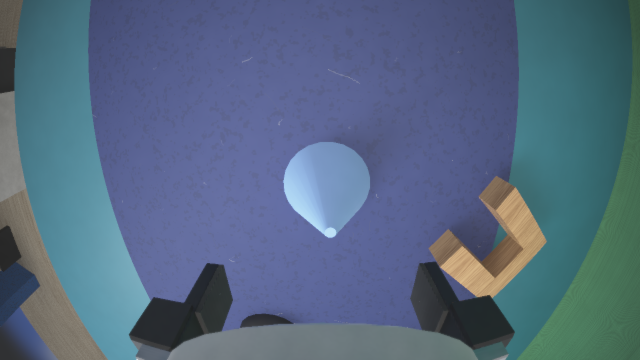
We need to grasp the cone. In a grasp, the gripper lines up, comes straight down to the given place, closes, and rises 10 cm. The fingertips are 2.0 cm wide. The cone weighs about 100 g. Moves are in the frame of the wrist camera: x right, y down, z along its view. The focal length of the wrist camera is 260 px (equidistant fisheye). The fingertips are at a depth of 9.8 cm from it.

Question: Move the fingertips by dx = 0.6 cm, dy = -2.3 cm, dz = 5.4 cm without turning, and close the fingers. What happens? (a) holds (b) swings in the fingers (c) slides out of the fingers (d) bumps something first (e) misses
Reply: a

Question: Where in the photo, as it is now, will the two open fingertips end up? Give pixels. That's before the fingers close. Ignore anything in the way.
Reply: (267, 212) and (395, 210)

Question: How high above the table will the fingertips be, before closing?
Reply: 6.3 cm
